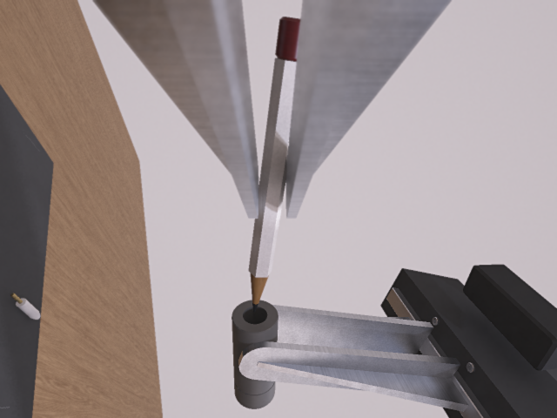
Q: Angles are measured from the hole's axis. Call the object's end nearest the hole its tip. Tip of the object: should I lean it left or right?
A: Right.

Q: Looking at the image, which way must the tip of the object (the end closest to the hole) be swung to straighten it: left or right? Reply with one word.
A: right

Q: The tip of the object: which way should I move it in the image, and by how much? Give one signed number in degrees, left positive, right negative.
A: -6°
